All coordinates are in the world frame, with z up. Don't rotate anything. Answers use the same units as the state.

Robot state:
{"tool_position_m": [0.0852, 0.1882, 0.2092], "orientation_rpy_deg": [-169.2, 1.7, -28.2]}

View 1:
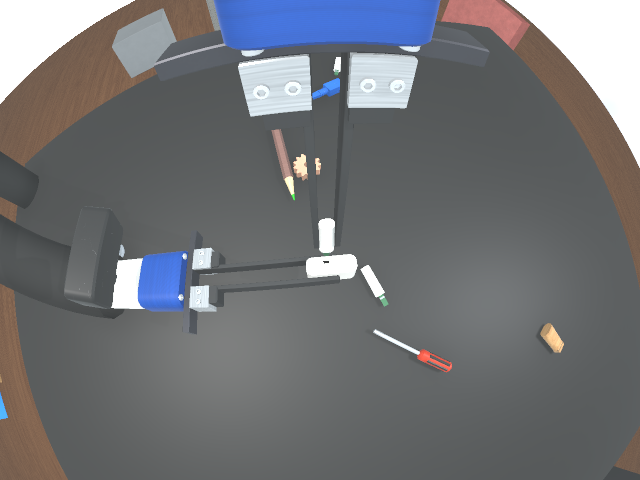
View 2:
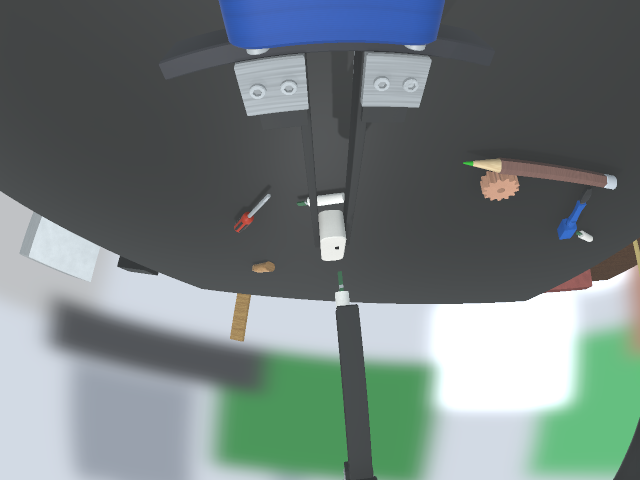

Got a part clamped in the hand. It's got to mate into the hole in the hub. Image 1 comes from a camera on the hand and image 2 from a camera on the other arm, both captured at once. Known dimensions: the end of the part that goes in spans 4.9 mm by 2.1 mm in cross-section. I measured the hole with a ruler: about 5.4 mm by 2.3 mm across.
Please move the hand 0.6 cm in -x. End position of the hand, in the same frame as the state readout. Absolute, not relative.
[0.0792, 0.1882, 0.2092]
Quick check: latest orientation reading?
[-169.2, 1.7, -28.2]
